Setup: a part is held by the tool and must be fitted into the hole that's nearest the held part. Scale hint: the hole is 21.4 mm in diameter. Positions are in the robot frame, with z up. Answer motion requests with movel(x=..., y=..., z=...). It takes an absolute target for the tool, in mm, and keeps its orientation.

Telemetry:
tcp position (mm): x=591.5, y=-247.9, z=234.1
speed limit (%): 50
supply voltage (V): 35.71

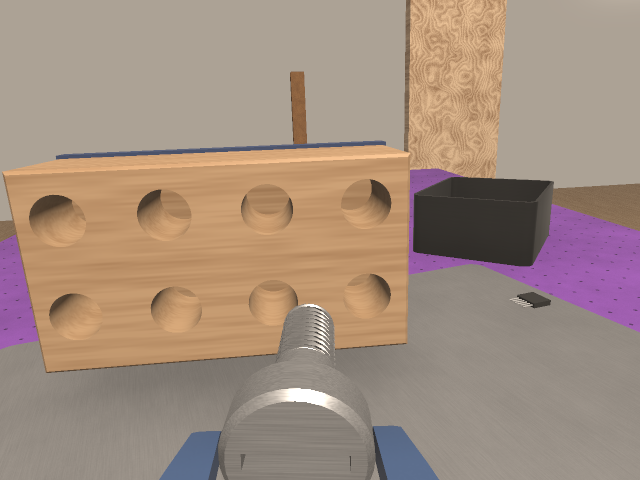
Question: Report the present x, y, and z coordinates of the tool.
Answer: x=591.5, y=-247.9, z=234.1

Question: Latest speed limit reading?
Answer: 50%

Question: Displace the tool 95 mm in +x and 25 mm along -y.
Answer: movel(x=686.5, y=-272.9, z=234.1)
